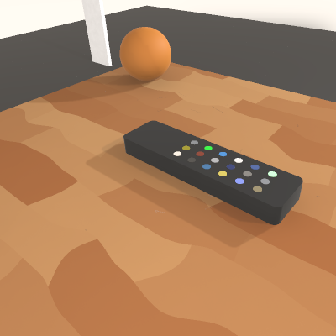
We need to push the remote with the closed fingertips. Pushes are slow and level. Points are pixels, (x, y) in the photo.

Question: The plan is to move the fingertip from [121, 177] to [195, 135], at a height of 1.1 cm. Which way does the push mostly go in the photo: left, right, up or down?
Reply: right

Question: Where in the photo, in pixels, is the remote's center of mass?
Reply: [203, 163]

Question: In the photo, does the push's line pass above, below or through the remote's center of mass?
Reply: Above it

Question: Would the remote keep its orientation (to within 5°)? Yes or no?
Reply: No
